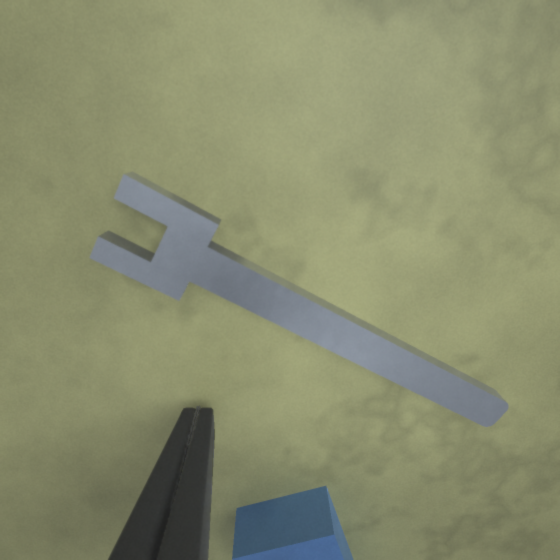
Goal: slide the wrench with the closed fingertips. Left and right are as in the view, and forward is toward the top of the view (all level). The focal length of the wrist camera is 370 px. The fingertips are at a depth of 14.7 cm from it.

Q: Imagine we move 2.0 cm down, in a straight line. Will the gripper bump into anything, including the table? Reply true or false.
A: true

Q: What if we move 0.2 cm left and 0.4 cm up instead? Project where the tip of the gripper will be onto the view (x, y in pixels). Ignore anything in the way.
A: (193, 426)
